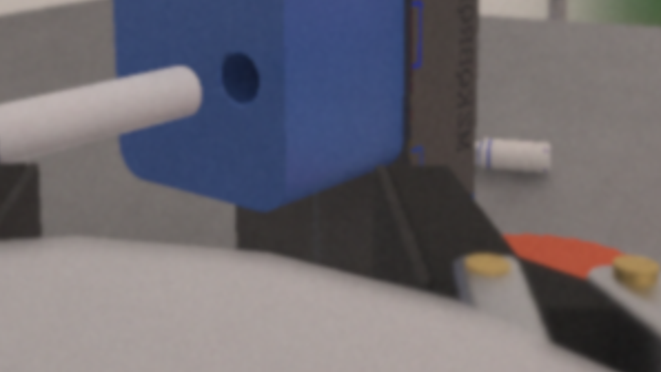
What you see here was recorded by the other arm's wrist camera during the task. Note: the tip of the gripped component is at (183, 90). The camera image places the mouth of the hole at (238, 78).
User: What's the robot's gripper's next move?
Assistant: It's lined up and straight, so slide it straight in.
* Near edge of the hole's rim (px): (256, 74)
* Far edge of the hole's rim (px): (220, 83)
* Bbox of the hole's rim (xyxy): [219, 53, 257, 104]
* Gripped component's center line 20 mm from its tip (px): (113, 107)
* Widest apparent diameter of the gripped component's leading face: 50 px
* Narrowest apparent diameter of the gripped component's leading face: 35 px
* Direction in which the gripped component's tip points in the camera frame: [0.67, -0.16, 0.72]
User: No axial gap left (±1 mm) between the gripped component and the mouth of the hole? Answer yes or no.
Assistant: No
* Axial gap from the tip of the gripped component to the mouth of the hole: 18 mm
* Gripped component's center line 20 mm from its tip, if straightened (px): (113, 107)
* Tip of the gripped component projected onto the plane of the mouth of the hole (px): (237, 77)
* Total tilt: 0.0°
